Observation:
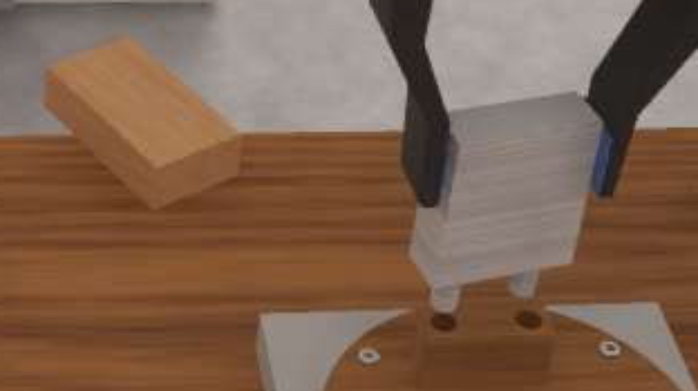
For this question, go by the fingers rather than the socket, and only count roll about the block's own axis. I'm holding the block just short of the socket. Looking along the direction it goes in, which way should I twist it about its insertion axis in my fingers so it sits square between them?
Clockwise

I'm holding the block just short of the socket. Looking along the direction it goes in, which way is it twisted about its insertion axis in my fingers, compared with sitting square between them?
Counterclockwise

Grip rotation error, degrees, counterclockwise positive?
+9°

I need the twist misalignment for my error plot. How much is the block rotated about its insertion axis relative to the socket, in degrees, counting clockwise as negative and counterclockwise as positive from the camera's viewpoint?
14°

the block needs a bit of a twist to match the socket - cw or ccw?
cw

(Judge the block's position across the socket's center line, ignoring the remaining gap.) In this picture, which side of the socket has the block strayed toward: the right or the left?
It has strayed toward the left.

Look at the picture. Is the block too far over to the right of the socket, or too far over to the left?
left

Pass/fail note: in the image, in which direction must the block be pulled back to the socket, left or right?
Right
